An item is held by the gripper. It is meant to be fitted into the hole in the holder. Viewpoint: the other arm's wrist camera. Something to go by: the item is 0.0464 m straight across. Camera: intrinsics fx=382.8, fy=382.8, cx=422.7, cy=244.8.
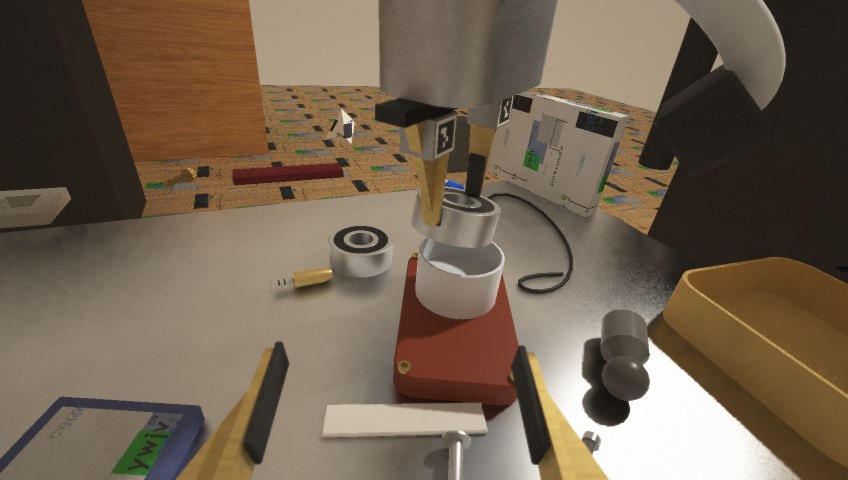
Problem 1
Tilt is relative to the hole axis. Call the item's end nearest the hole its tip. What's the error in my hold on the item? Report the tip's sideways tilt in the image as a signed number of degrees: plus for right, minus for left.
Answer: -6°
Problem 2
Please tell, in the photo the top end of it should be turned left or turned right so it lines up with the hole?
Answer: left
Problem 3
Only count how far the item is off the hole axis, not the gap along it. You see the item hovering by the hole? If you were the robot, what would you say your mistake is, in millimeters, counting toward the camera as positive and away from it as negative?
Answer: +3.5 mm
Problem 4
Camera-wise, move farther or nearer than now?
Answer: Farther
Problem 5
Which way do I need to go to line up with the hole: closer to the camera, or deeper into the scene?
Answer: Deeper into the scene.
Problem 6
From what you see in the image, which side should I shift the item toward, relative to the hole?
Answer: The right
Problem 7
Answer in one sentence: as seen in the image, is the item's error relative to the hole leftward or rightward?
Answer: Its error is leftward.
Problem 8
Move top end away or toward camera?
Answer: toward
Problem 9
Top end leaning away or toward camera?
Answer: away
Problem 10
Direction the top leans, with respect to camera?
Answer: Away from the camera.
